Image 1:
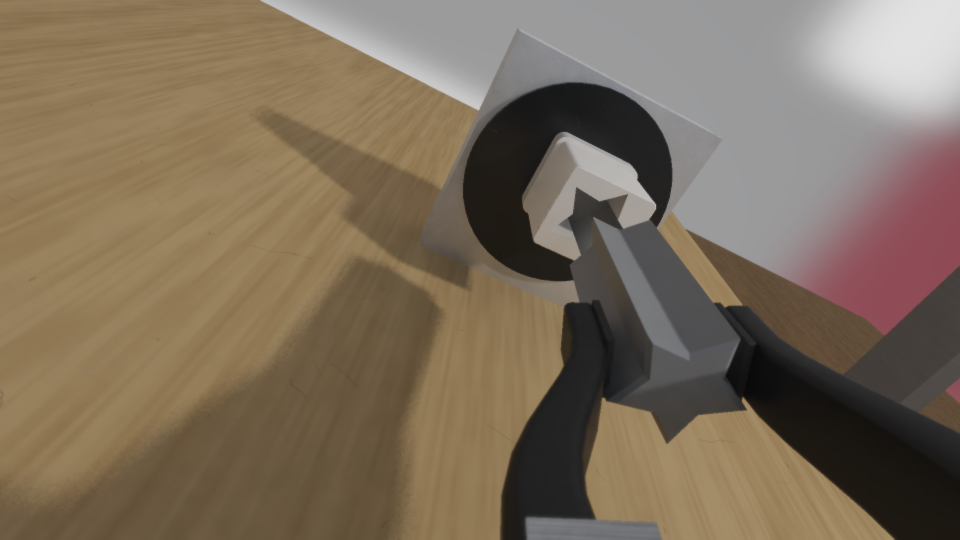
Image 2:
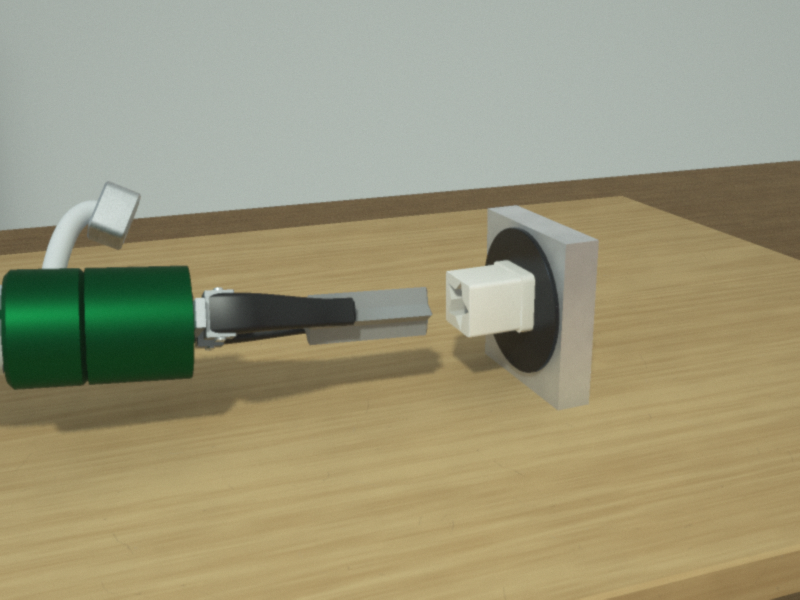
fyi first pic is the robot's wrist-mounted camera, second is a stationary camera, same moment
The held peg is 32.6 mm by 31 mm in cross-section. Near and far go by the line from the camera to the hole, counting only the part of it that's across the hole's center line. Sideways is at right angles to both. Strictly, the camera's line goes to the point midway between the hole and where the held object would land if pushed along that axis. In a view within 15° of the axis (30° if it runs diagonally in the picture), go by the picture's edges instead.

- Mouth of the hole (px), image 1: (593, 223)

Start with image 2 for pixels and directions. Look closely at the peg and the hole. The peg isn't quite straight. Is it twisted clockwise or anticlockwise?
anticlockwise

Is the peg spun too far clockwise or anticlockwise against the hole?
anticlockwise
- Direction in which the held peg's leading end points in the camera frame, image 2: [0.95, -0.07, 0.30]
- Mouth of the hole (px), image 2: (457, 303)
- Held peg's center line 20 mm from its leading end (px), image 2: (396, 311)

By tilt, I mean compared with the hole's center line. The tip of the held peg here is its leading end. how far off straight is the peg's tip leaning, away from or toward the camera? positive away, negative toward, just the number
-2.2°

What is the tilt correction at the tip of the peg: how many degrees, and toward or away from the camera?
2.2° away from the camera
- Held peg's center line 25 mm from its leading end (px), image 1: (629, 282)
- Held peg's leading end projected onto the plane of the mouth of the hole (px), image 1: (601, 225)
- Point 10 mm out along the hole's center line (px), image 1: (598, 233)
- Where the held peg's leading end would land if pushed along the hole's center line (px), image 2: (459, 304)
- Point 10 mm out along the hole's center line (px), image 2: (443, 305)
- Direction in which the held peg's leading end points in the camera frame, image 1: [0.06, -0.42, 0.91]
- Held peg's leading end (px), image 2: (424, 309)
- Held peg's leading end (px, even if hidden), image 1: (615, 252)

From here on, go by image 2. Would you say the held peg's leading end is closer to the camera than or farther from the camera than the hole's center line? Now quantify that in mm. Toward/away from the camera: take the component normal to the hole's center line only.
3.5 mm closer

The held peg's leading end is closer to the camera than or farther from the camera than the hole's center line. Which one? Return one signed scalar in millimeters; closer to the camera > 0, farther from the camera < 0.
3.5
